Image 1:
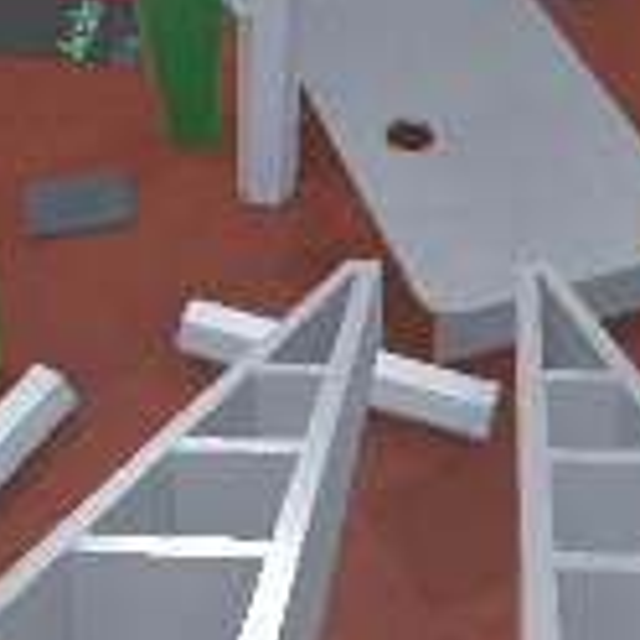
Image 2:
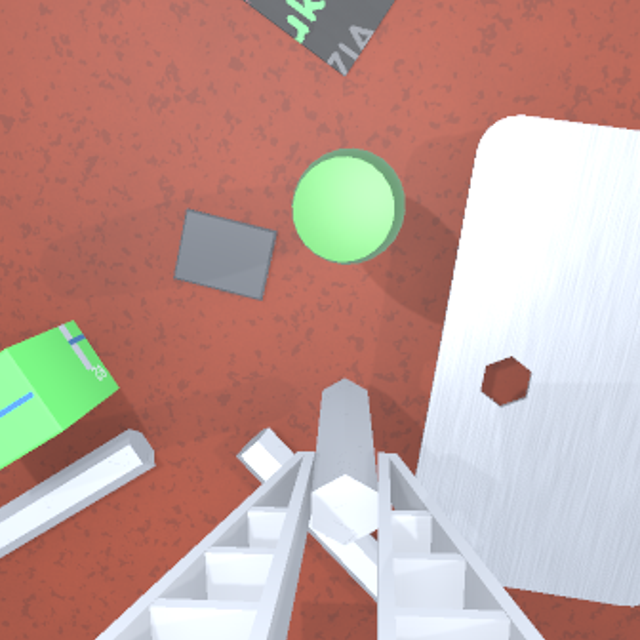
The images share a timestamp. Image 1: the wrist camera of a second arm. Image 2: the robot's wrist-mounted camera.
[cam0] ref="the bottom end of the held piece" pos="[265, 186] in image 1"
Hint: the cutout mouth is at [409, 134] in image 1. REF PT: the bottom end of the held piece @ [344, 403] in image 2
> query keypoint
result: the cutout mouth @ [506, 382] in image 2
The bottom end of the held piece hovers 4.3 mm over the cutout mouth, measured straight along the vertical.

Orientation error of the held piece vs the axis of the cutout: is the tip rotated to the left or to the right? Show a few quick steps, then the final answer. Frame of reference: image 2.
Tip at [344, 403]
50 mm back along its center line: [345, 475]
If it were straight, that would be at [333, 474]
The difference has a component of 11.3 px to the right
At about 5.48 px/mm, that's 11.3 / 5.48 = 2.1 mm
Its back end leans asin(2.1 / 50) = 2° that way, so its tip points to the left
Final answer: Left
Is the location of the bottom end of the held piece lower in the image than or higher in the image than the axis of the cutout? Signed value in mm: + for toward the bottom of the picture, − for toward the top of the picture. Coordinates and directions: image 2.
5.1
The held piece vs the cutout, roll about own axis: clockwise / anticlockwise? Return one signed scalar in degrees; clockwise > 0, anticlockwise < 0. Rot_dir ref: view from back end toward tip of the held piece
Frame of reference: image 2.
-8
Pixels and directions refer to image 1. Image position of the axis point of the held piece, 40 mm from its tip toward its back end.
[270, 35]
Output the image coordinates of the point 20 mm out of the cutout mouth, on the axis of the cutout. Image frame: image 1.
[414, 65]
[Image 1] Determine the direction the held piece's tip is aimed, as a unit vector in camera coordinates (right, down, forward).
[-0.07, 0.73, 0.68]
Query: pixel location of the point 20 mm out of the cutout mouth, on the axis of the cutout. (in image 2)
[520, 403]
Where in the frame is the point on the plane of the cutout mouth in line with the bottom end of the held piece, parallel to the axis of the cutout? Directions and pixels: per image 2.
[345, 398]
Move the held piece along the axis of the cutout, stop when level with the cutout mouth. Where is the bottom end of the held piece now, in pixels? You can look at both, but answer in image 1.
[265, 200]
